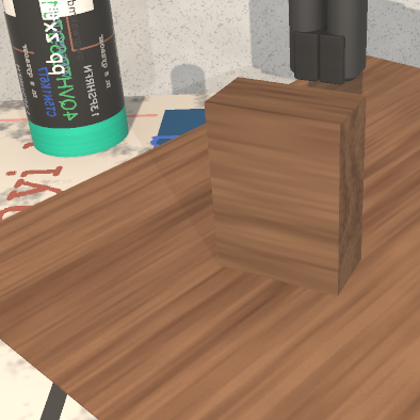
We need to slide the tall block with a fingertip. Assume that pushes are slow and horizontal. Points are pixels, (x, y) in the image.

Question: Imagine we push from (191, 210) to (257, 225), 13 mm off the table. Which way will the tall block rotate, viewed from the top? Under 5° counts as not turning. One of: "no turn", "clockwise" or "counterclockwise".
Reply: no turn
